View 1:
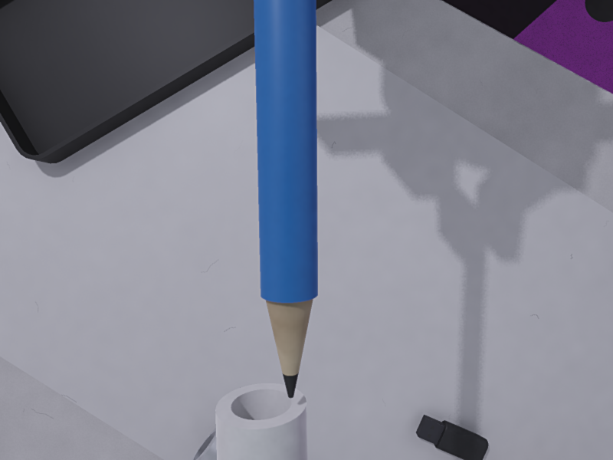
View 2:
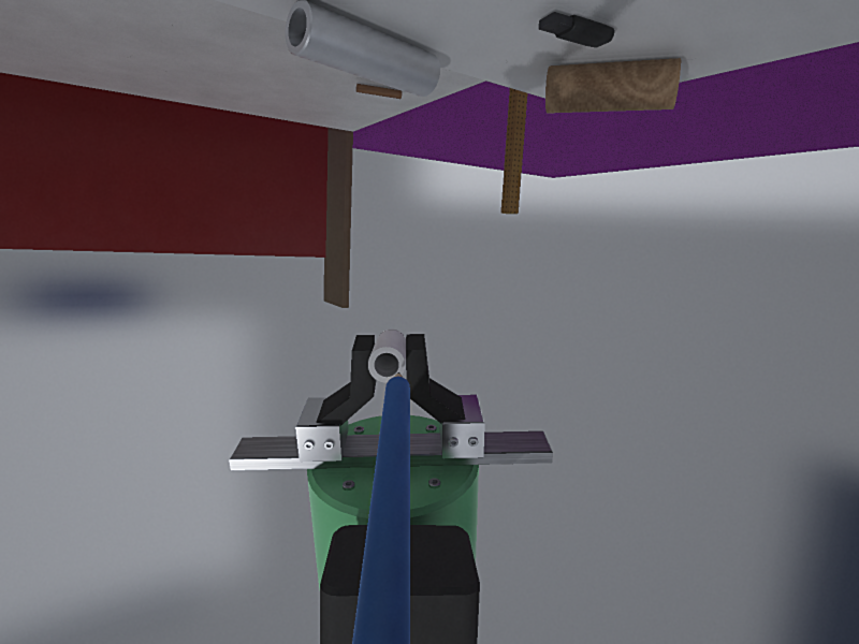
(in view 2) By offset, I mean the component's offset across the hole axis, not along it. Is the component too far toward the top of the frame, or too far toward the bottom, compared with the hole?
Too far toward the bottom
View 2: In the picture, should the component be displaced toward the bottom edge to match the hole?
No
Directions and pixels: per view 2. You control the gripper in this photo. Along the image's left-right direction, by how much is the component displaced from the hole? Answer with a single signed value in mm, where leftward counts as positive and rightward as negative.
-4 mm
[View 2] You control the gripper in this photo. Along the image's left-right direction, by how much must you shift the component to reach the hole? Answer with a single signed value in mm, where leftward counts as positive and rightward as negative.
+4 mm
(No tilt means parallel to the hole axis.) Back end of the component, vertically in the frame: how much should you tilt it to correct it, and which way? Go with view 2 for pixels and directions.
4°, up
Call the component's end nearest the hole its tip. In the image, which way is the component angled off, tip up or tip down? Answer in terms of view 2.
Tip up
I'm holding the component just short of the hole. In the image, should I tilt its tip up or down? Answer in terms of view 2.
Down
